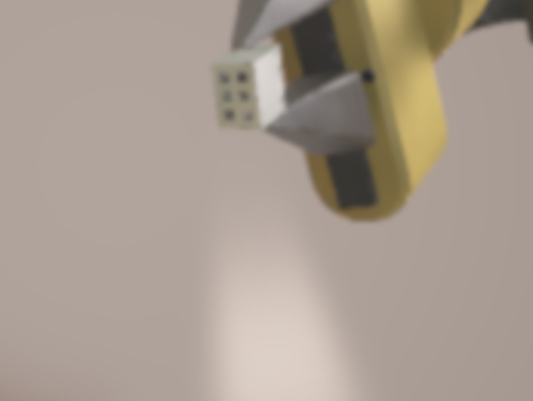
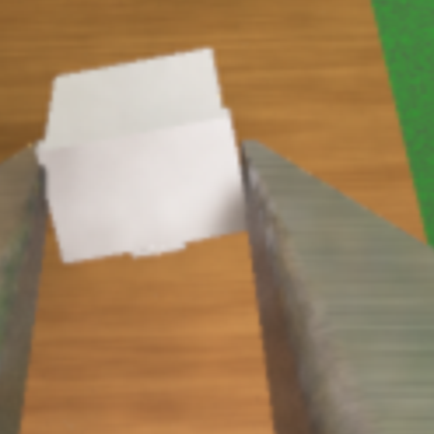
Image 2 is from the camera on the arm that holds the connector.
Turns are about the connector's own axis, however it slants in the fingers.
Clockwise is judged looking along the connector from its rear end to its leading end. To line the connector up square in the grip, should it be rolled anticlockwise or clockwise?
Clockwise

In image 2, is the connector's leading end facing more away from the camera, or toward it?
Away

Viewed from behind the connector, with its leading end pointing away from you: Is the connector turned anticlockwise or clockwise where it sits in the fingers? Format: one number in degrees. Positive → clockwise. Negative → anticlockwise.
-10.9
